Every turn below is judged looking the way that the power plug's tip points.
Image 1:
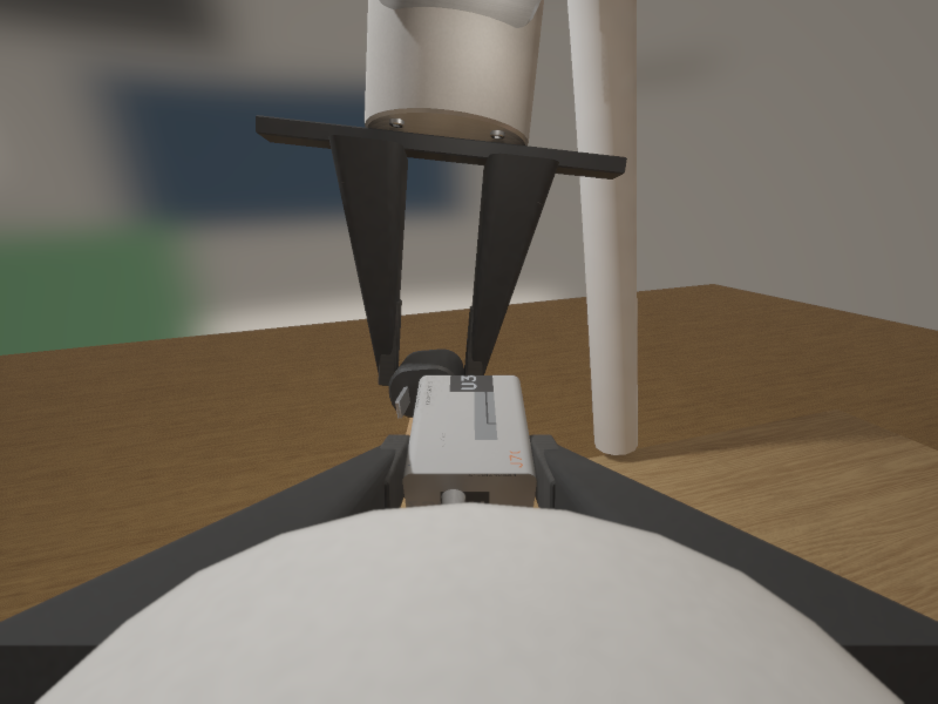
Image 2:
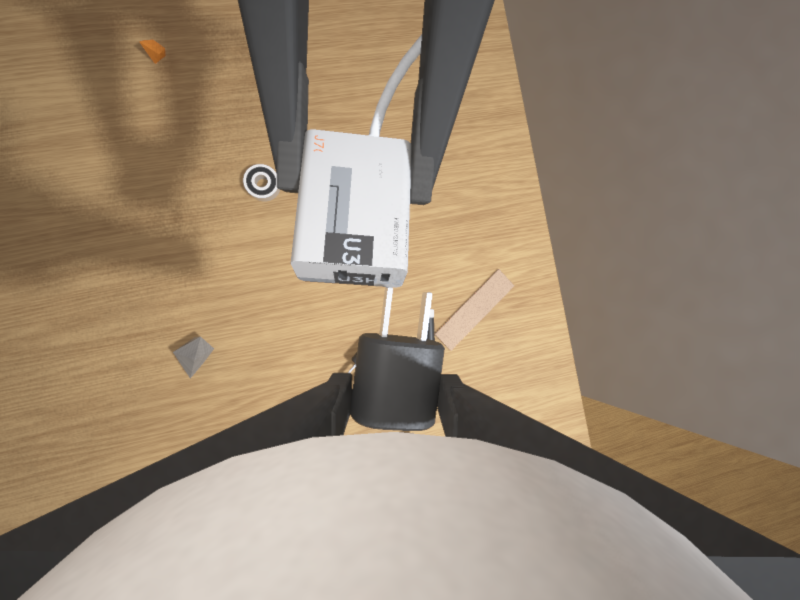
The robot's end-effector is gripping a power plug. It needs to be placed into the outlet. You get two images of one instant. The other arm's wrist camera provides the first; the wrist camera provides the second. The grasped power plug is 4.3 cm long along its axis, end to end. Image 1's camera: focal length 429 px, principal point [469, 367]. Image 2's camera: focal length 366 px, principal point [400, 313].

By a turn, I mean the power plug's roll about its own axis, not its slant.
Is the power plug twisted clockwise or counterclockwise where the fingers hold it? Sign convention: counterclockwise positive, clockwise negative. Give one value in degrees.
-10.6
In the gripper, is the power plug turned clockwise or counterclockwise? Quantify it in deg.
clockwise, 10.6°
